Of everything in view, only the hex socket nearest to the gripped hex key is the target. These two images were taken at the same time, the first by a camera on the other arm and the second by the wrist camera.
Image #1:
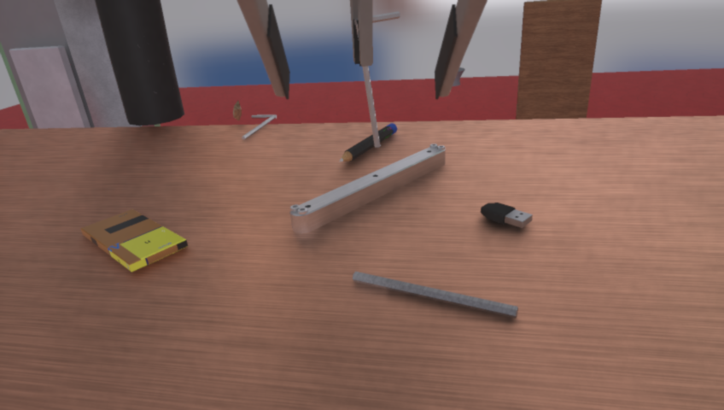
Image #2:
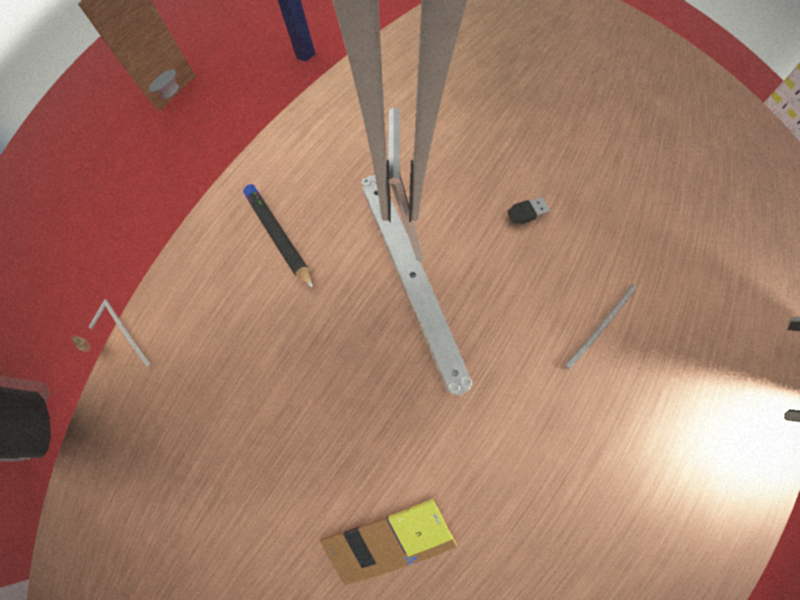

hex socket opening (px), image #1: (375, 175)
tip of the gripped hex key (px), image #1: (377, 146)
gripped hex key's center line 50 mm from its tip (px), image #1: (366, 73)
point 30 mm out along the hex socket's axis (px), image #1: (372, 135)
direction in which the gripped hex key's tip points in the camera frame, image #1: [0.16, 0.92, 0.35]
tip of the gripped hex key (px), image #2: (419, 258)
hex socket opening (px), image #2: (412, 274)
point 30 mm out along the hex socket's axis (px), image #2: (412, 255)
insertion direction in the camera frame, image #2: [0.04, 0.26, 0.96]
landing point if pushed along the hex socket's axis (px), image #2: (419, 272)
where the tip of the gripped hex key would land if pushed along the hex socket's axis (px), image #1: (379, 177)

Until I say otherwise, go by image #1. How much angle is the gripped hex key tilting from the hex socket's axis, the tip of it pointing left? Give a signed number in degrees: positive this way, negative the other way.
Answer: -5

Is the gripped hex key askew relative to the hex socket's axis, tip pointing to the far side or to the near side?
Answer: near side

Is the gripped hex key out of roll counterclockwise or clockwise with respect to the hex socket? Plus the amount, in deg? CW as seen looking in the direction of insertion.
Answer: Can't tell exactly from this view: somewhere between 27 degrees clockwise and 8 degrees counterclockwise. I'd look again from closer, or from another side.

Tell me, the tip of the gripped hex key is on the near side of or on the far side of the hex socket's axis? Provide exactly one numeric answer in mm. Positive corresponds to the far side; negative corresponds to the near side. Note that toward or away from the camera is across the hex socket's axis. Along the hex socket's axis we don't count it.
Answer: -3.0

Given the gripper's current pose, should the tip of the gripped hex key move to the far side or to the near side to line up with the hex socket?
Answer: far side

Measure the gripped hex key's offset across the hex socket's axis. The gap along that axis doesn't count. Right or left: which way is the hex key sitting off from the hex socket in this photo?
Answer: right
